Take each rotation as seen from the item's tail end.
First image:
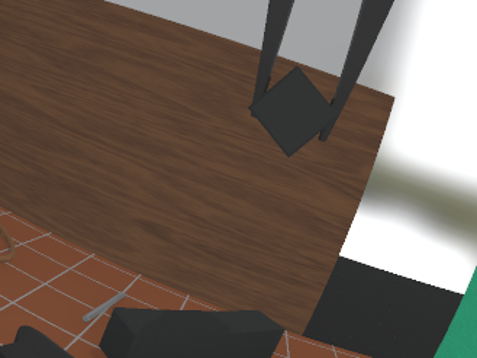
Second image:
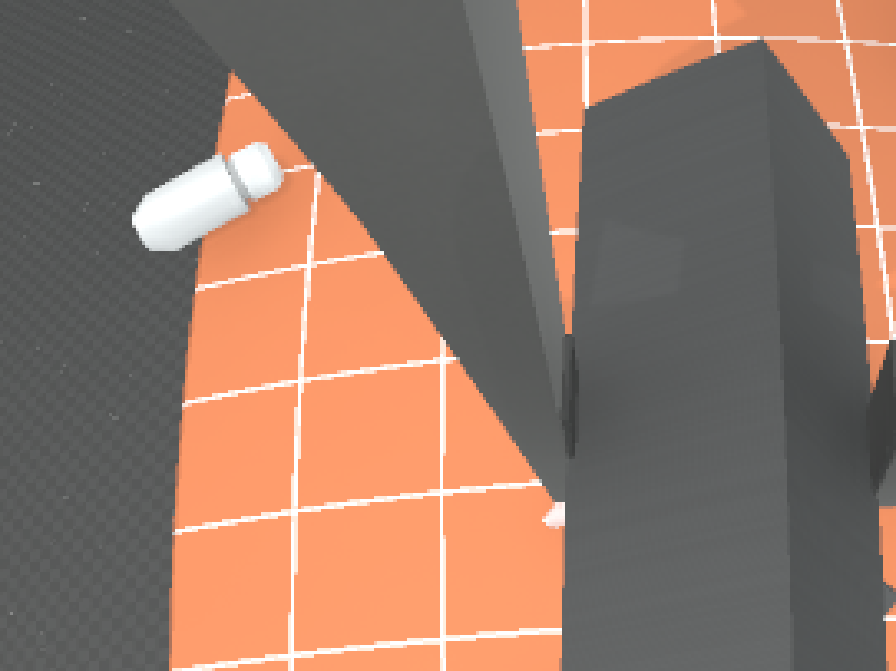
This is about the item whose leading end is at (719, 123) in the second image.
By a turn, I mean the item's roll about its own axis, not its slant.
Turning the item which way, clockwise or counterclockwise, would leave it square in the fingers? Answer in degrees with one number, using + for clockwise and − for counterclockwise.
31
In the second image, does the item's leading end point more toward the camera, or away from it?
away
